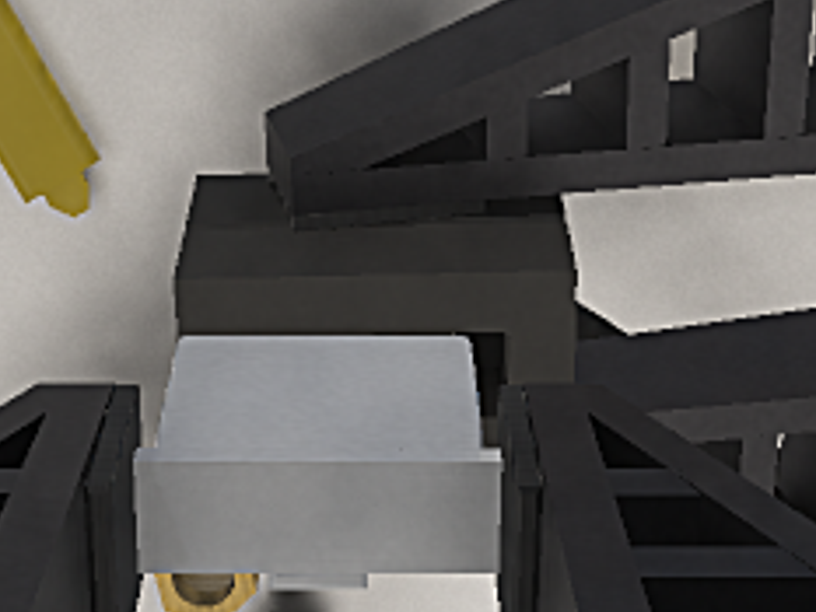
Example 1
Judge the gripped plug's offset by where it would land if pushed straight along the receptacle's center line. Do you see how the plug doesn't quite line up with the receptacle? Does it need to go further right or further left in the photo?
It needs to go further right.
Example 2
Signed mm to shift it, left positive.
-4 mm
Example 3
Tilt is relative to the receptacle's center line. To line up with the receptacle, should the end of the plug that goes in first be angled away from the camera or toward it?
toward
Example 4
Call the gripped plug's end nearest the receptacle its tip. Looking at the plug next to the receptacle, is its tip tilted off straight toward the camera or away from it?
Its tip is tilted off away from the camera.
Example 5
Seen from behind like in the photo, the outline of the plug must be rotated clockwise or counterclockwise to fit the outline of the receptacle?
counterclockwise
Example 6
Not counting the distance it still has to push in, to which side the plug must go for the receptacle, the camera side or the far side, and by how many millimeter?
To the far side, 7 mm.
